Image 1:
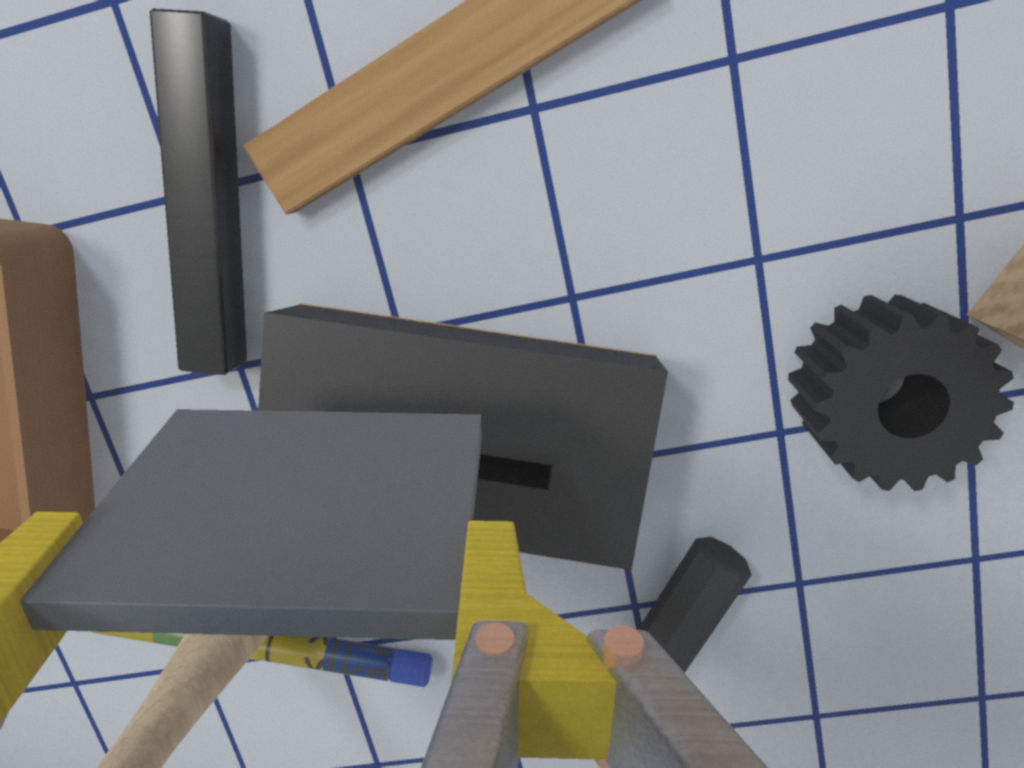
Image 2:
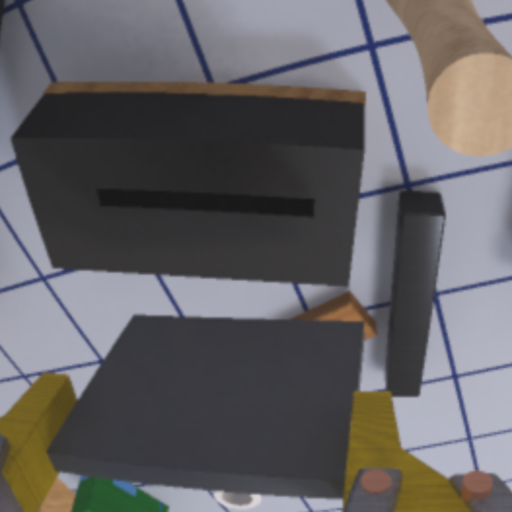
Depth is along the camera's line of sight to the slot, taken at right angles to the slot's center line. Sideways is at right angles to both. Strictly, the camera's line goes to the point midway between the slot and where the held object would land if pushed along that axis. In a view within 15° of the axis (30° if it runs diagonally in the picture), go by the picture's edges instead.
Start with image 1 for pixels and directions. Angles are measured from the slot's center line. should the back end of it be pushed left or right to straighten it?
left

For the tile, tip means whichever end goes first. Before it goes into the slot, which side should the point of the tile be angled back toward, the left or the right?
It should be angled back toward the right.

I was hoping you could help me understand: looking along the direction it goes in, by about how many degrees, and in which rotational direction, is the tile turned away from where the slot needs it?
6° counterclockwise

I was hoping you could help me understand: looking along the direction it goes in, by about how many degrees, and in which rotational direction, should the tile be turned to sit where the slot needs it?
6° clockwise

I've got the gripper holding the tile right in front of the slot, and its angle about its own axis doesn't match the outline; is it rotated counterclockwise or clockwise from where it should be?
It's rotated 6° counterclockwise from where it should be.

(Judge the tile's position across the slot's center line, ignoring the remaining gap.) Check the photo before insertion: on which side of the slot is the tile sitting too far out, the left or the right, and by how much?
The left, 13 mm

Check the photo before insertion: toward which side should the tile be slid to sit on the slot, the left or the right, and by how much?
The right, 13 mm

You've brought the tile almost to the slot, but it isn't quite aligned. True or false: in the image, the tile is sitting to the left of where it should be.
True

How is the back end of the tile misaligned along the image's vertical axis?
Tilted down

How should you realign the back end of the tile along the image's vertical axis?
Tilt it up

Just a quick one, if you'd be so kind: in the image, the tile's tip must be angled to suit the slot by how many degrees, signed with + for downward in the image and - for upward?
+18°

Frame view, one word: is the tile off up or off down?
up

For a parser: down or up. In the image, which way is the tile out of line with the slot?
up
